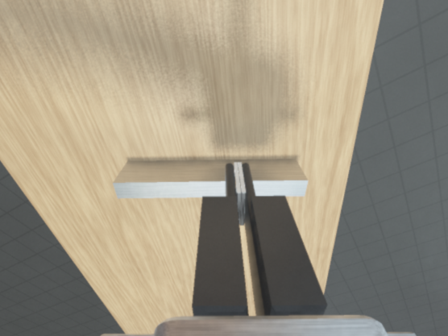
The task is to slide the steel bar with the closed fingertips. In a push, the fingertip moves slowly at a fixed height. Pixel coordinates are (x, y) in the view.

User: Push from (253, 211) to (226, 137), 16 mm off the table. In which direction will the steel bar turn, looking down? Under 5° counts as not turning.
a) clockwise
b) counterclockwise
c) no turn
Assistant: b
